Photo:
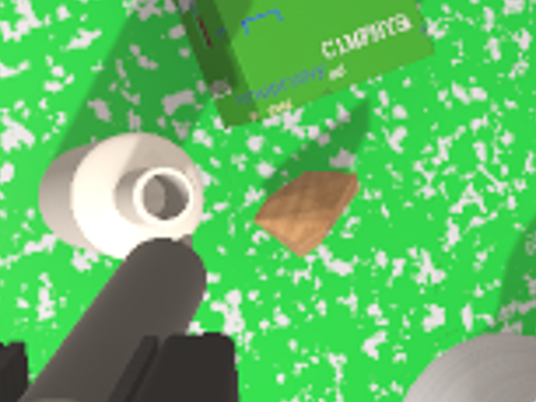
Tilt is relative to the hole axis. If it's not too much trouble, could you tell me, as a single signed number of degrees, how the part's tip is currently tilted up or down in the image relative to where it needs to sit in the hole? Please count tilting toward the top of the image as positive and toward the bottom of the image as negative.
+14°
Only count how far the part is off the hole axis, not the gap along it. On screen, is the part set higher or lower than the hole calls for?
lower
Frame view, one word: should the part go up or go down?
up
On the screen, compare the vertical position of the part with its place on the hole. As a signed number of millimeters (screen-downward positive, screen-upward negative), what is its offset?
+7.7 mm
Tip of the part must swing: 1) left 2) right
1
